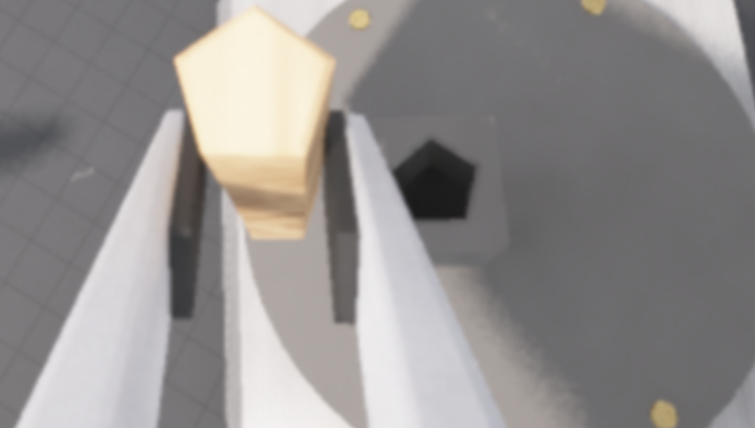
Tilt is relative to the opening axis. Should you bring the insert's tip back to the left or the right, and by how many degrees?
The right, 6°
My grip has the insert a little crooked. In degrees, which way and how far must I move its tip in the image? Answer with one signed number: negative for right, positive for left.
-6°
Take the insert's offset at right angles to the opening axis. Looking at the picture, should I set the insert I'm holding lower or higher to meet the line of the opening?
higher
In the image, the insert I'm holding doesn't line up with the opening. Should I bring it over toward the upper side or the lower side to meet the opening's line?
upper
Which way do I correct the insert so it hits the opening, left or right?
right
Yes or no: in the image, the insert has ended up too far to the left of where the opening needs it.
Yes
